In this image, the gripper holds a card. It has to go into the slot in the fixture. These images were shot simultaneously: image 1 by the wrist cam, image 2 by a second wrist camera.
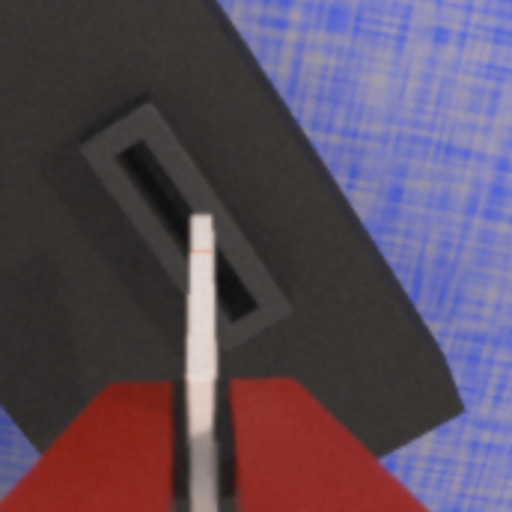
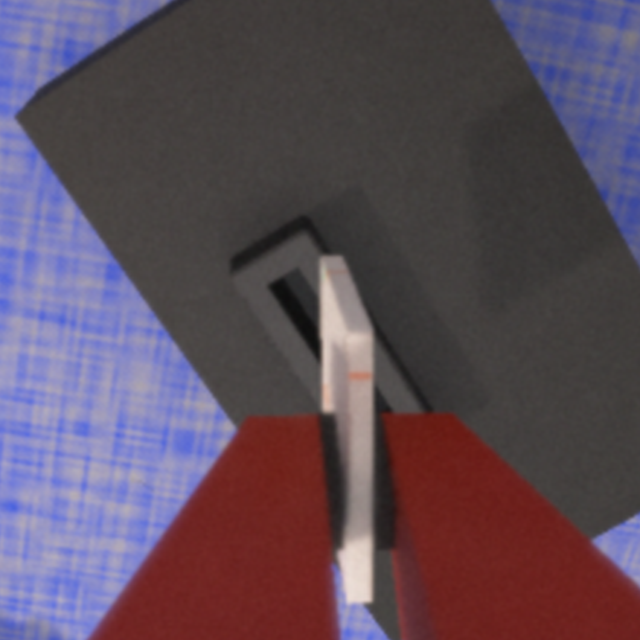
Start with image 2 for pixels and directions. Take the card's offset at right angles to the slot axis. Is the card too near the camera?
Yes

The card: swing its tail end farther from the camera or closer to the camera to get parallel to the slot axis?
Farther

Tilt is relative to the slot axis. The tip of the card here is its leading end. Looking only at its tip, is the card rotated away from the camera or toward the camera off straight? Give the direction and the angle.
Away from the camera, 7°

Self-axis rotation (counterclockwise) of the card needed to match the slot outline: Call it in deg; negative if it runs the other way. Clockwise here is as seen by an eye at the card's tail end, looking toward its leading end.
31

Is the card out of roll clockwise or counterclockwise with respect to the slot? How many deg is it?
Clockwise, 31°
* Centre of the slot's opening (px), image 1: [188, 233]
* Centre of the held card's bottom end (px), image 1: [205, 308]
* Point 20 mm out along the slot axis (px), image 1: [188, 300]
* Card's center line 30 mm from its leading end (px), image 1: [202, 470]
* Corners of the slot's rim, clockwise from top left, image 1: [113, 156], [142, 138], [260, 307], [231, 324]
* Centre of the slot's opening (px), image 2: [342, 366]
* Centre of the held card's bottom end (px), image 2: [332, 366]
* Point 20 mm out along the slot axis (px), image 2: [353, 442]
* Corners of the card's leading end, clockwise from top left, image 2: [321, 255], [341, 254], [342, 472], [323, 473]
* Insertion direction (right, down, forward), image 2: [-0.03, -0.42, 0.91]
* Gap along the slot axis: 11.6 mm
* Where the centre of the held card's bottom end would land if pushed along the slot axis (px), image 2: [327, 327]
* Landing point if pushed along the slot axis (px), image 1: [204, 270]
